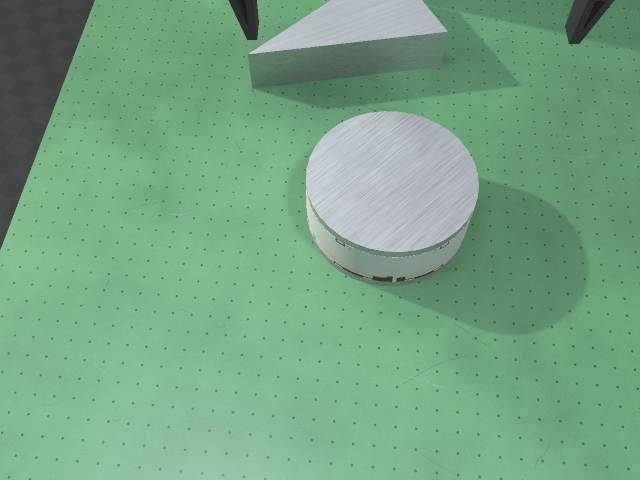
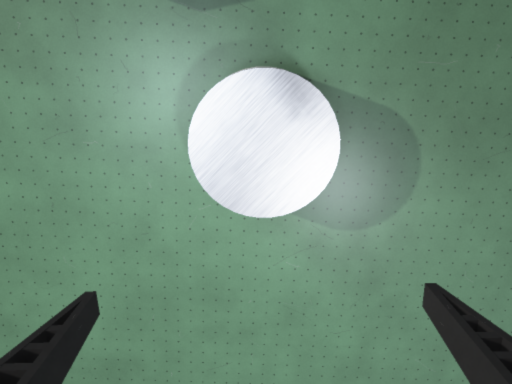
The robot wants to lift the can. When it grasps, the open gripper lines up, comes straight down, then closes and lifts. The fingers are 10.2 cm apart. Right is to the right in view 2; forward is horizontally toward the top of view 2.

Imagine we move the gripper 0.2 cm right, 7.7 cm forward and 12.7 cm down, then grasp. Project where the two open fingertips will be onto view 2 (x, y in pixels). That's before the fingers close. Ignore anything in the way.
(168, 50) and (354, 45)

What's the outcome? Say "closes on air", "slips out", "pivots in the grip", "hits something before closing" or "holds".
closes on air

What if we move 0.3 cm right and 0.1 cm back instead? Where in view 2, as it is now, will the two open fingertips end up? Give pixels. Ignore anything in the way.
(109, 306) and (433, 298)

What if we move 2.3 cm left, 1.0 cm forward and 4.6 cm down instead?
(78, 219) and (326, 212)

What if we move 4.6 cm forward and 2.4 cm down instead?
(107, 142) and (413, 134)

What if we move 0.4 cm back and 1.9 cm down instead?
(118, 283) and (401, 276)

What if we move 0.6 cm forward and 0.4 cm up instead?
(90, 293) and (431, 285)

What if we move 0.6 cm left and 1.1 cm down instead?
(91, 284) and (392, 277)
